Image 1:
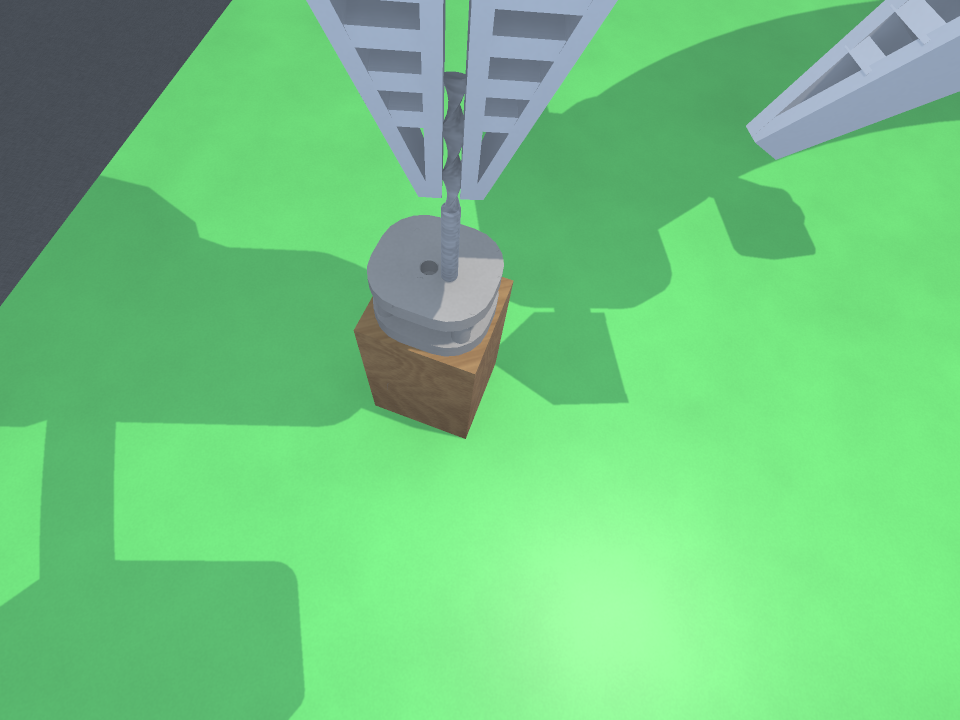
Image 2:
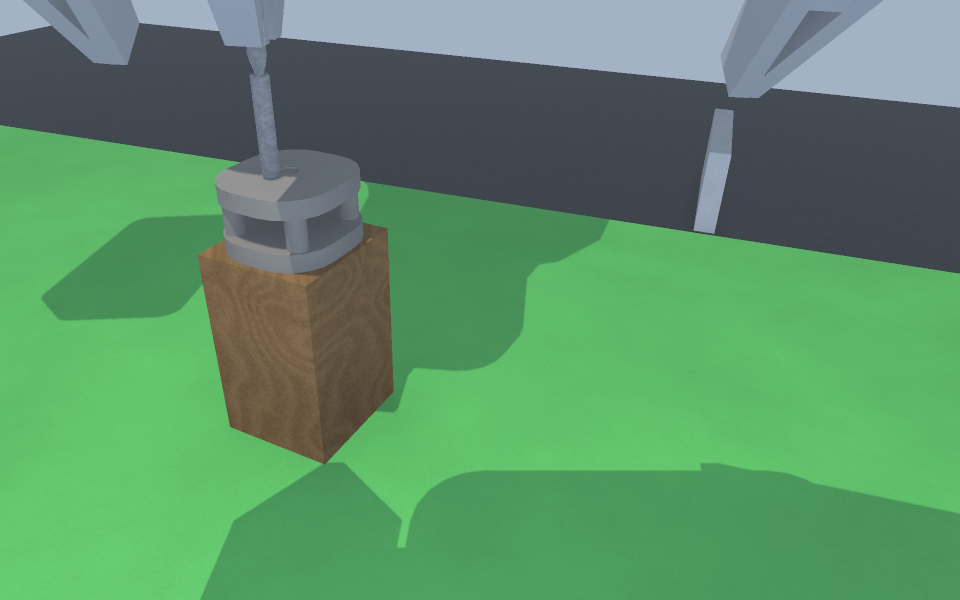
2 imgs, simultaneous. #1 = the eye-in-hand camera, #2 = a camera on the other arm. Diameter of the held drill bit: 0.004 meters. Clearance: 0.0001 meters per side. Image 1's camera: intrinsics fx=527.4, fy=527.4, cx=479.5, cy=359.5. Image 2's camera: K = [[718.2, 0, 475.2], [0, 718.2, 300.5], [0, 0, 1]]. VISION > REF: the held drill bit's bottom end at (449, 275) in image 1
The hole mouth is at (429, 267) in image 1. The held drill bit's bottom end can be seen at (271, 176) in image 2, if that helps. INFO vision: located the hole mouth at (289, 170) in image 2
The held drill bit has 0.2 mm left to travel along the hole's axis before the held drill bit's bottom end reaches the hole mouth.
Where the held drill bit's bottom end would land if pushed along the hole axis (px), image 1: (449, 276)
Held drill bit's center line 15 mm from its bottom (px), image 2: (263, 111)
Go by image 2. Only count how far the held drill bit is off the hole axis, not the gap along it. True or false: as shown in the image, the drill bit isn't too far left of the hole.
False
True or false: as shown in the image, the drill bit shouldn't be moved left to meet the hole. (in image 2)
True
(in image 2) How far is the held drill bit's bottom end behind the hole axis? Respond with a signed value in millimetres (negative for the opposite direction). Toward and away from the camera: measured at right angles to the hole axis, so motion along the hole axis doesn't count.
-3.7
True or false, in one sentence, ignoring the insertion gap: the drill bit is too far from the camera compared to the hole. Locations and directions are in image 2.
False, it is not too far from the camera.
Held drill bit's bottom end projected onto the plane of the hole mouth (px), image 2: (271, 177)
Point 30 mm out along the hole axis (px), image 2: (274, 37)
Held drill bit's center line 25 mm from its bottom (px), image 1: (451, 200)
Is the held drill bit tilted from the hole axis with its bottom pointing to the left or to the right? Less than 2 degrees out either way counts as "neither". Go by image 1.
neither
